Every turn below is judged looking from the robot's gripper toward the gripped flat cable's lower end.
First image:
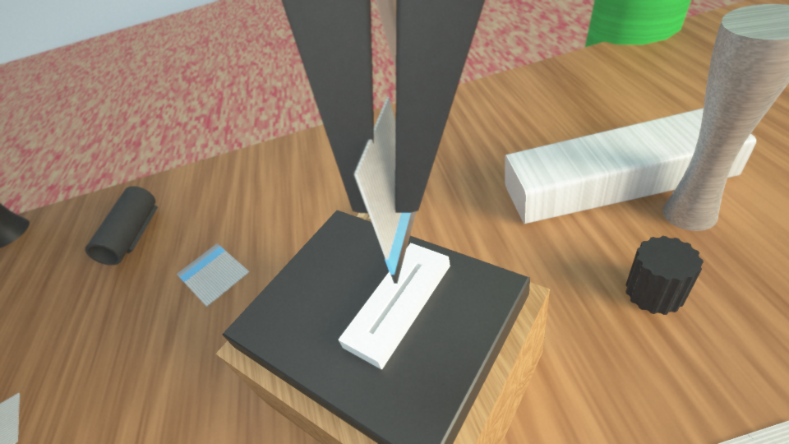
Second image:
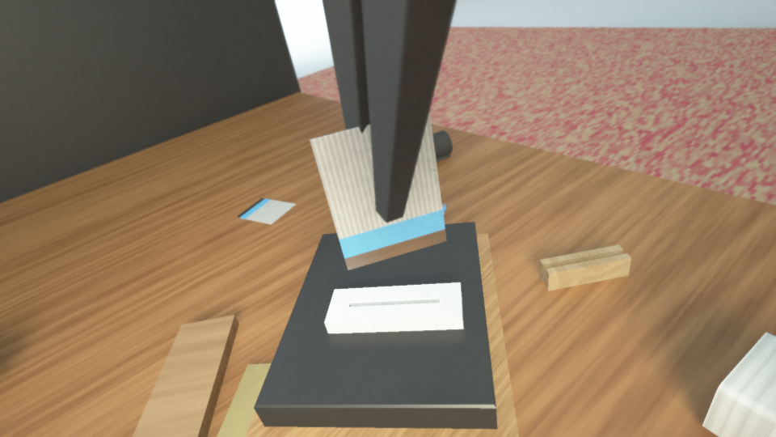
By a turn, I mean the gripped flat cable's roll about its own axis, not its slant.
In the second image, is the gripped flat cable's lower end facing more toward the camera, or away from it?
away
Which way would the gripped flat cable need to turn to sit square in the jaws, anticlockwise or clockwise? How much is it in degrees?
14.0 degrees anticlockwise
